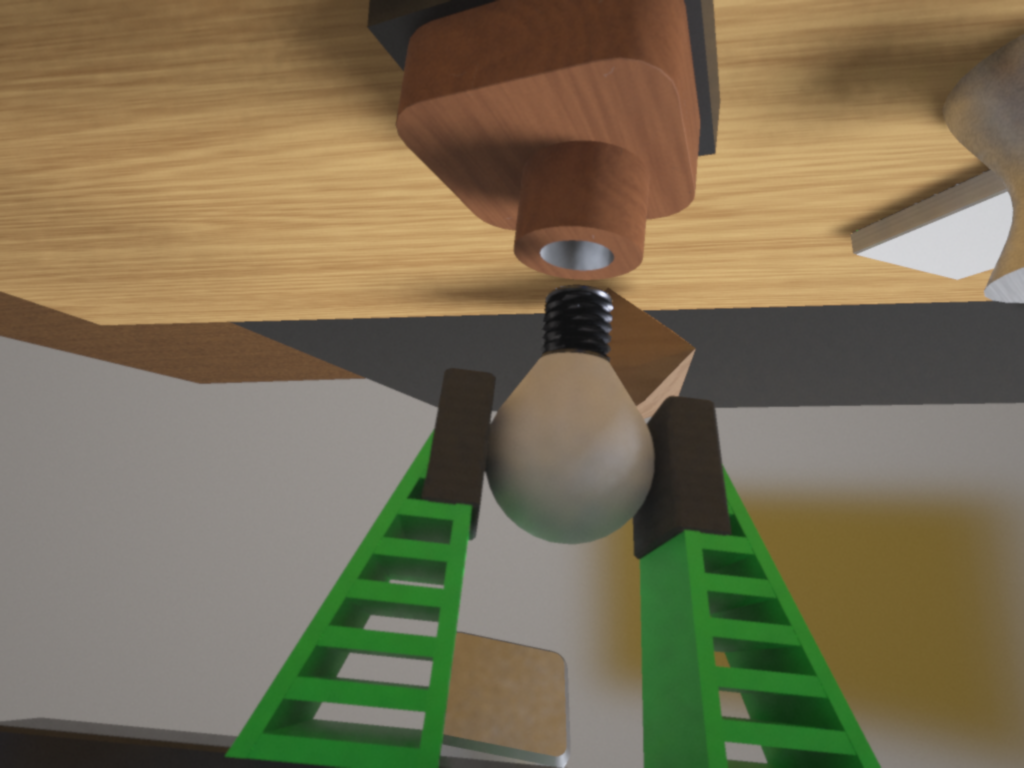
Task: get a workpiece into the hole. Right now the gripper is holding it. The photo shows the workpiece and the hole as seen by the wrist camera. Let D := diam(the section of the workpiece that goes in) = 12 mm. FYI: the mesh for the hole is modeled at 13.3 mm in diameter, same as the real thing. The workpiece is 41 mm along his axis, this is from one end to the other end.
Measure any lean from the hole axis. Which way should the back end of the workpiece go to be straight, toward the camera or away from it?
Away from the camera, by 6.2°.
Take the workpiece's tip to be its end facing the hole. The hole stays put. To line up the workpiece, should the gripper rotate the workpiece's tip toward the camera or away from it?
Rotate the tip 6.2° toward the camera.
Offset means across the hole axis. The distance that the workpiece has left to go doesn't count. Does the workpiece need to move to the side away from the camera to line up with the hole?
Yes
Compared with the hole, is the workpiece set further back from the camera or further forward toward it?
Further forward
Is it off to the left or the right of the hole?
right
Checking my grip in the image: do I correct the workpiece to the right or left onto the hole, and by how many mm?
Left, 1 mm
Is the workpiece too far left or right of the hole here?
right
